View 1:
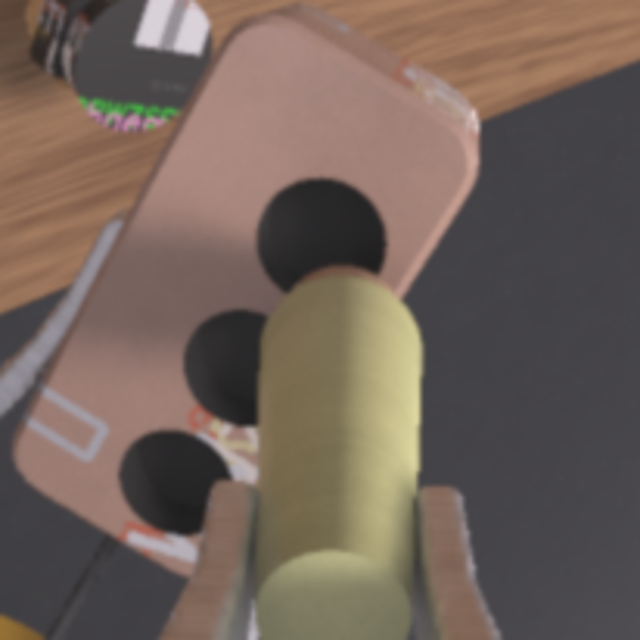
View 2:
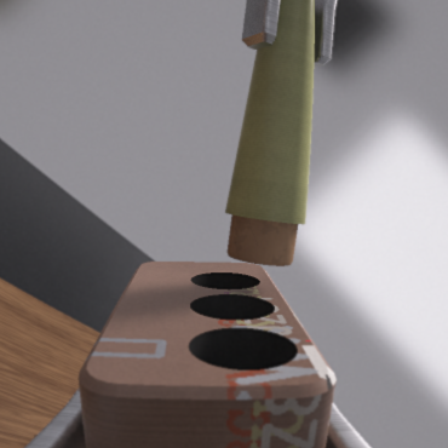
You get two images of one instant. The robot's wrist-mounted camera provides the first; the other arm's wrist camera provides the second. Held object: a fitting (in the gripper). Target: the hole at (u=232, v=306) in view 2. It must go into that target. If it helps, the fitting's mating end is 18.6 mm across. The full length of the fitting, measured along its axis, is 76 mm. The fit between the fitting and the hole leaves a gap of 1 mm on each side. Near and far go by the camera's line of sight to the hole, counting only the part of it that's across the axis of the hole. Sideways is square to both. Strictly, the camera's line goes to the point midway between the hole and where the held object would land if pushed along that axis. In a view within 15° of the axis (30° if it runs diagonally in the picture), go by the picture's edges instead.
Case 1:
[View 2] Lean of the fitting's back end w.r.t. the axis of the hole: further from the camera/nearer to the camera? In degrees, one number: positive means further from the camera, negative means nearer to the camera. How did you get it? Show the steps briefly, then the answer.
Leading end at (259, 259)
50 mm back along its center line: (282, 82)
If it were straight, that would be at (265, 78)
The difference has a component of 1.8 px further from the camera
At about 0.74 px/mm, that's 1.8 / 0.74 = 2.4 mm
Its back end leans asin(2.4 / 50) = 3° that way, so its leading end points nearer to the camera
Final answer: +3
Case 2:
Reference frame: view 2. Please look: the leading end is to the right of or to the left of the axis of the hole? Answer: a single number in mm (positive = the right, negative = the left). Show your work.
Leading end at (259, 259), hole at (232, 306)
Gap along the axis ≈ 7.9 mm
Pushed straight in, it lands at (258, 286)
Its miss has a component of 24.6 px to the right
Scale that way ≈ 3.82 px/mm
Offset = 24.6 / 3.82 = 6.4 mm
Final answer: +6.4
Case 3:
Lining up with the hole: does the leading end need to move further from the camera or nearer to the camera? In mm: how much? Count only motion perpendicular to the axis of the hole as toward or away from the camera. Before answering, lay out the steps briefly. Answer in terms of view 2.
View 2: leading end at (259, 259), hole at (232, 306)
View 1: leading end at (341, 324), hole at (244, 369)
Let g be the gap along the axis, d the offset away from view 2's camera, and s the offset to the right in view 2
s ≈ 6.4 mm
In view 2 it looks 13.2 mm out along the axis: 0.95 g + 0.3 d - 0.01 s = 13.2
In view 1 it looks -13.0 mm out along the axis: 0.41 g - 0.9 d + 0.15 s = -13.0
Solving: g = 7.9 mm, d = 19.1 mm
Final answer: Nearer, 19.1 mm
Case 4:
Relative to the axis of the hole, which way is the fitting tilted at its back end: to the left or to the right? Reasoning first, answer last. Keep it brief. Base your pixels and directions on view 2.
Leading end at (259, 259)
50 mm back along its center line: (282, 82)
If it were straight, that would be at (265, 78)
The difference has a component of 17.4 px to the right
At about 3.65 px/mm, that's 17.4 / 3.65 = 4.8 mm
Its back end leans asin(4.8 / 50) = 6° that way, so its leading end points to the left
Final answer: Right
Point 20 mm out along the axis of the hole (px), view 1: (217, 419)
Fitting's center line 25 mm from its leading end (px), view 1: (339, 390)
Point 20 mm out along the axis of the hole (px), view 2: (235, 223)
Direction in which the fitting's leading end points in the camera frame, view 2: [-0.12, 0.98, 0.17]
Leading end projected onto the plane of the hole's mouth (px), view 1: (347, 307)
